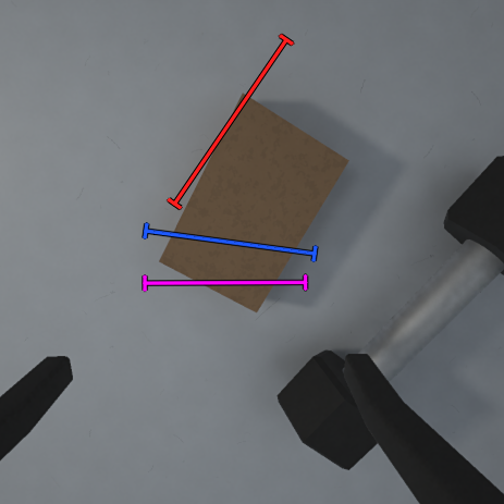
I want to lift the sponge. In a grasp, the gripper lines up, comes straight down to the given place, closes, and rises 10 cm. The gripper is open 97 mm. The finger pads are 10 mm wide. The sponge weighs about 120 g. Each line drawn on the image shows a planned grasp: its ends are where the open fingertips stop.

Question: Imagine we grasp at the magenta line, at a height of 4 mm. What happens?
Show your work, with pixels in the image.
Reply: Open fingertips: (144, 283) and (305, 282)
Way in: clear.
The fingers overlap it by 22 mm from their tips.
They meet a corner or a slope.
That's too steep for friction to hold.
Answer: It slips out as the fingers close.
